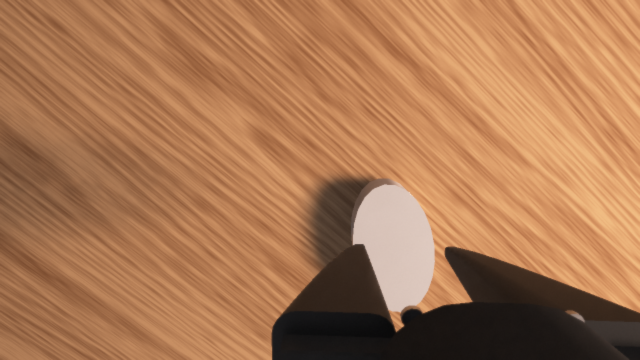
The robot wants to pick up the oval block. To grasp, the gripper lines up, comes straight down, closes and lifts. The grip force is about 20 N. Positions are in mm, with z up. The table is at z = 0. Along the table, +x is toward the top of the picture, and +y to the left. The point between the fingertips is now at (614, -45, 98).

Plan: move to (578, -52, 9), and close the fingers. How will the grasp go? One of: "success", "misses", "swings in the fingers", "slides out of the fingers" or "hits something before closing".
hits something before closing
